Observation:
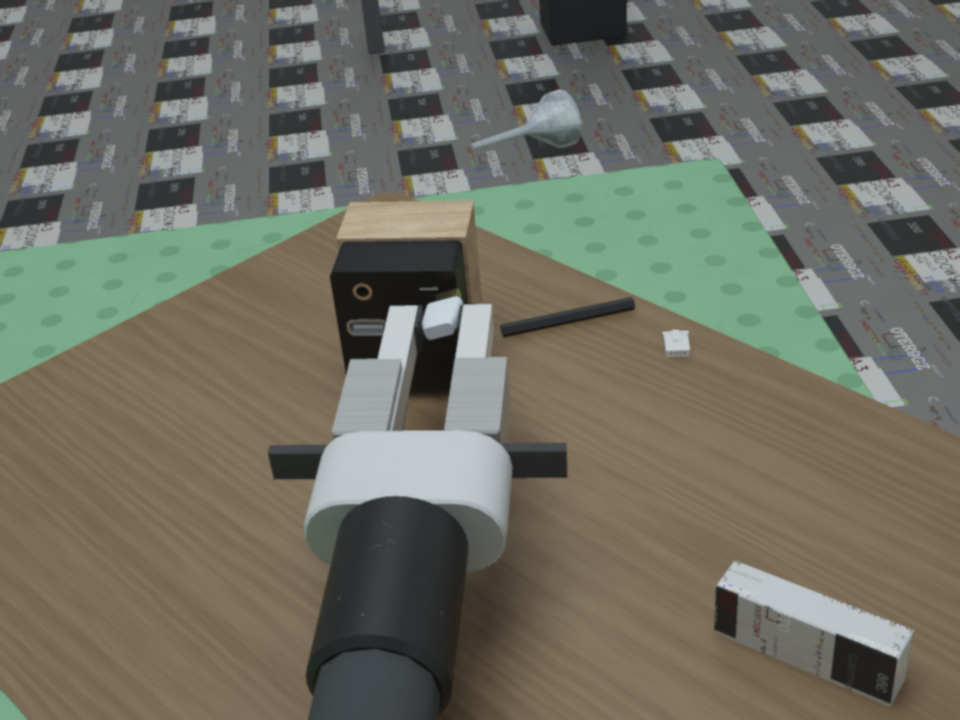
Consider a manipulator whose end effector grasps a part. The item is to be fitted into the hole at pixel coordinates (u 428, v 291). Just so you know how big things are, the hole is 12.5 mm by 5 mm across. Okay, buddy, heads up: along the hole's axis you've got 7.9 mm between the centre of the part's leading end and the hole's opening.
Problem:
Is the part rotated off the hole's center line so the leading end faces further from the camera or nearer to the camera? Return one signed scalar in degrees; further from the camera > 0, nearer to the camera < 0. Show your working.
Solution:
Leading end at (449, 294)
30 mm back along its center line: (440, 326)
If it were straight, that would be at (441, 327)
The difference has a component of 1.0 px nearer to the camera
At about 1.67 px/mm, that's 1.0 / 1.67 = 0.6 mm
Its tail end leans asin(0.6 / 30) = 1° that way, so its leading end points further from the camera
Final answer: 1
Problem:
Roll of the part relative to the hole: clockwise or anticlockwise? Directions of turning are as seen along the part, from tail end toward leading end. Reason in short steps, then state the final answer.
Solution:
Across its leading end, its midline runs from (438, 297) to (460, 291)
Matched to the hole, that would run from (437, 294) to (460, 294)
So it's rolled about 17° anticlockwise
Final answer: anticlockwise
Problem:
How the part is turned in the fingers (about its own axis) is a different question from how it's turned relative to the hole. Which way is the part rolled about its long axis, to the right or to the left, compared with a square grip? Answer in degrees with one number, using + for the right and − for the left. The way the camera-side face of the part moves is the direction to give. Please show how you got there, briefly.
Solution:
Across its leading end, its midline runs from (438, 297) to (460, 291)
Square in the fingers, that would run from (437, 294) to (460, 294)
So it's rolled about 17° to the left
Final answer: -17
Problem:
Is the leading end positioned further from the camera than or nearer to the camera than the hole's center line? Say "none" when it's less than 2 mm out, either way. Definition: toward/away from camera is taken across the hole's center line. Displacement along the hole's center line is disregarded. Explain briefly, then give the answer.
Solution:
Leading end at (449, 294), hole at (428, 291)
Gap along the axis ≈ 7.9 mm
Pushed straight in, it lands at (451, 286)
Its miss has a component of 10.1 px nearer to the camera
Scale that way ≈ 1.62 px/mm
Offset = 10.1 / 1.62 = 6.2 mm
Final answer: nearer
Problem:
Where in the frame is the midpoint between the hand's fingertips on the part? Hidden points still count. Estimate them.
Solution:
(442, 317)
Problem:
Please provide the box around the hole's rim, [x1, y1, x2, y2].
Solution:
[416, 286, 441, 295]
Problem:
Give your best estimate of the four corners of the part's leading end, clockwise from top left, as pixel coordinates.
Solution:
(436, 293), (458, 287), (461, 295), (440, 301)
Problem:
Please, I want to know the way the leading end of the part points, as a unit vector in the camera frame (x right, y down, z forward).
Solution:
[0.13, -0.56, 0.82]
